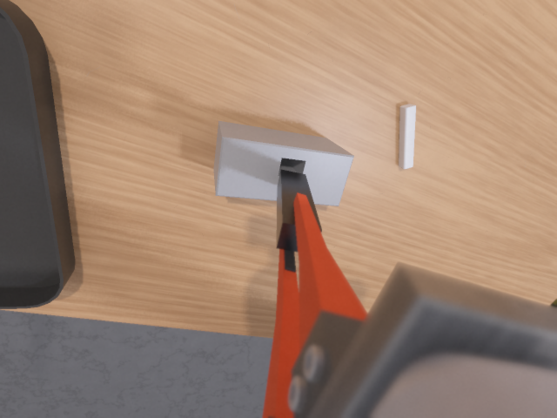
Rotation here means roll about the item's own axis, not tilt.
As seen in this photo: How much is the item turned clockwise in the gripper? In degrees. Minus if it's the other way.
-6

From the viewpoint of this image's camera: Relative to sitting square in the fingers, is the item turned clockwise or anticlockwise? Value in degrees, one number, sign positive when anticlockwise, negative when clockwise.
+6

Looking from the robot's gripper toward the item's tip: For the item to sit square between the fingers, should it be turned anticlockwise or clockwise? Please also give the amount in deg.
Clockwise, 6 deg
